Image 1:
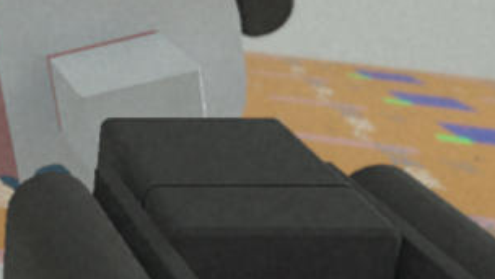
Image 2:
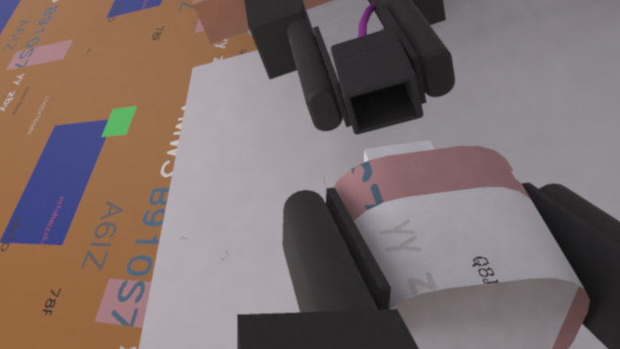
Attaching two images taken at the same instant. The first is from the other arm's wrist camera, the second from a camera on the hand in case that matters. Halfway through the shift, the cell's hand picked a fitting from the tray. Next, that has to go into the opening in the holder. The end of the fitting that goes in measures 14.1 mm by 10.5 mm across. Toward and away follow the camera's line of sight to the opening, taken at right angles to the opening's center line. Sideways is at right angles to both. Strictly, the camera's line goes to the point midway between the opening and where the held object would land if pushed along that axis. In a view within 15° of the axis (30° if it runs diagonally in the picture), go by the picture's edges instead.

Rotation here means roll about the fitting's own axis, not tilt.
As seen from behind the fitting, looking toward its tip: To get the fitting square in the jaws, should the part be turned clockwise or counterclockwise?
clockwise
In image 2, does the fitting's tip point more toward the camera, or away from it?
away
